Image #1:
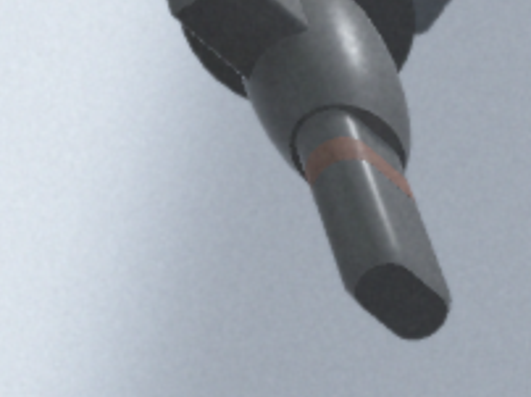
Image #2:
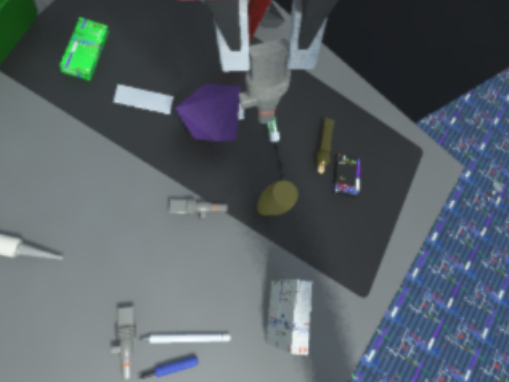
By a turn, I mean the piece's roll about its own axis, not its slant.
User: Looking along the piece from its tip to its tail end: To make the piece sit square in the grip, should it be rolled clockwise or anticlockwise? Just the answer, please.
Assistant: Anticlockwise
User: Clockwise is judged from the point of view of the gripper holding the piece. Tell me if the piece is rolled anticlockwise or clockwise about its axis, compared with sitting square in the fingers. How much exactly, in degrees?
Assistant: Anticlockwise, 14 degrees
